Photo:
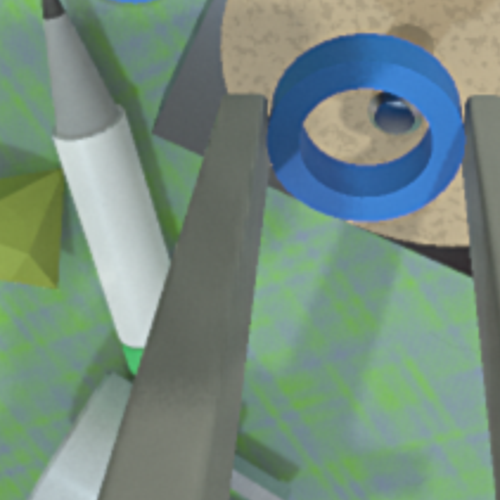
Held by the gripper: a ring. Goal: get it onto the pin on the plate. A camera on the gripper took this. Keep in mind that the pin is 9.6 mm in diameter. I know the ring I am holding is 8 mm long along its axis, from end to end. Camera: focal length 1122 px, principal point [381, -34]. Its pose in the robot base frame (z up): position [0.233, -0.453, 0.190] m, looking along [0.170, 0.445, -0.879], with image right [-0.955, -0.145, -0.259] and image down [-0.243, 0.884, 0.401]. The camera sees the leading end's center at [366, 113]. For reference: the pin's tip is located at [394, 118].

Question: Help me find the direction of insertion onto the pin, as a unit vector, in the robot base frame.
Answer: [0.14, -0.04, -0.99]
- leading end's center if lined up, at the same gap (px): [388, 147]

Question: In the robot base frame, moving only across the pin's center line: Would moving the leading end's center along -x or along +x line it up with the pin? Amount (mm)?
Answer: -x, 4.4 mm
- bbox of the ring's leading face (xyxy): [271, 32, 461, 188]

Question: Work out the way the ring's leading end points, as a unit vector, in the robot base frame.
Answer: [0.27, -0.02, -0.96]

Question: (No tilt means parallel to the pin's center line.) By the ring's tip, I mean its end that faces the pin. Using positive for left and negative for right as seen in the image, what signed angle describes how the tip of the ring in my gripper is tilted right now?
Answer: 8°
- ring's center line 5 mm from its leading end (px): [366, 132]
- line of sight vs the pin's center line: 36°
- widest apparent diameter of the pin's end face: 40 px
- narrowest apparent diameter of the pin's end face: 33 px
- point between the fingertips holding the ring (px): [366, 130]
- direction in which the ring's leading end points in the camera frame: [-0.01, -0.47, 0.88]
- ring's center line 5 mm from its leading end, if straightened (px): [361, 132]

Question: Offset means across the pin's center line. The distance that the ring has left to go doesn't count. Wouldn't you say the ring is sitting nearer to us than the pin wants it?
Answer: Yes

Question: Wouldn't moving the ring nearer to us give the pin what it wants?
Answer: No
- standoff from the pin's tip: 8.1 mm
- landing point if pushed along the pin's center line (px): [373, 85]

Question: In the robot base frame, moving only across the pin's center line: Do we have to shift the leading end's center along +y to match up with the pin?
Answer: yes
